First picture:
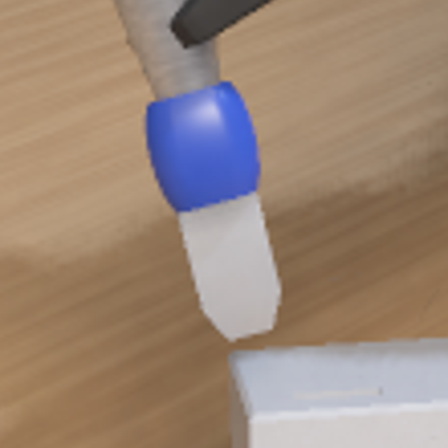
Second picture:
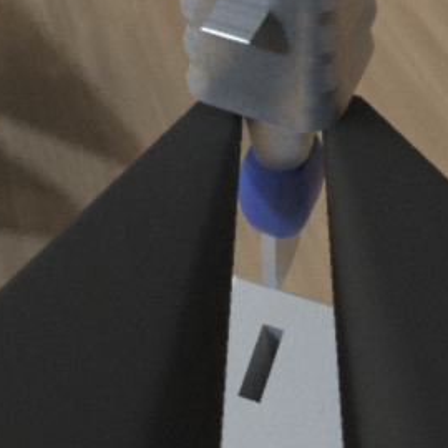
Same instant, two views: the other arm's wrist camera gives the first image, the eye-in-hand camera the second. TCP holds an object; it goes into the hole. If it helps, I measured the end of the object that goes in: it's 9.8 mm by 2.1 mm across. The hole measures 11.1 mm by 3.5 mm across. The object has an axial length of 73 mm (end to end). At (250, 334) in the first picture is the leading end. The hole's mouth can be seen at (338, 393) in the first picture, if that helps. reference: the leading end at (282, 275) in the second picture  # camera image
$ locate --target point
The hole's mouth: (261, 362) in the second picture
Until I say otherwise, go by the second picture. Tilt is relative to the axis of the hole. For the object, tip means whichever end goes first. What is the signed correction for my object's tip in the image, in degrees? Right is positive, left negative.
7°

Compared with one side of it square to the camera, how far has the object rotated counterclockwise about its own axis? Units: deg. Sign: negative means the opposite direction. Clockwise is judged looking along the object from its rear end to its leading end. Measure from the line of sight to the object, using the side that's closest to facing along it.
-23

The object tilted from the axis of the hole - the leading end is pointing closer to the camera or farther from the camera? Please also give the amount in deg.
9 degrees closer

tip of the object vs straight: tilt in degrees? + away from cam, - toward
-9°
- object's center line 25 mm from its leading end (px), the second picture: (282, 167)
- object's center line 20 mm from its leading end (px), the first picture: (208, 170)
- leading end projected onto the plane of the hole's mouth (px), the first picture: (253, 398)
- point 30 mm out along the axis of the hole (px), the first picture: (332, 142)
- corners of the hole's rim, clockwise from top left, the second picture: (263, 323), (284, 330), (259, 403), (237, 396)
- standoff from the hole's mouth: 8.1 mm
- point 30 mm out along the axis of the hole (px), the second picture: (237, 281)
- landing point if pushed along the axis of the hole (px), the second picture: (286, 296)

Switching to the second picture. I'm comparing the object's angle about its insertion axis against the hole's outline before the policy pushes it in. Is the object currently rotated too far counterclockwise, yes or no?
No.

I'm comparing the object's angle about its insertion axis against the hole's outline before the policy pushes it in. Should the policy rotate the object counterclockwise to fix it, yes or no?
Yes.

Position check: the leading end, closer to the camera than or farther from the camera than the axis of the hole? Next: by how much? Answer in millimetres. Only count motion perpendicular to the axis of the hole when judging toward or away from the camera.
8.7 mm farther

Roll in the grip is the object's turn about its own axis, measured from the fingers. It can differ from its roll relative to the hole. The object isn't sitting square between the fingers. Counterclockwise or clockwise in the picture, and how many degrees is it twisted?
Clockwise, 23°
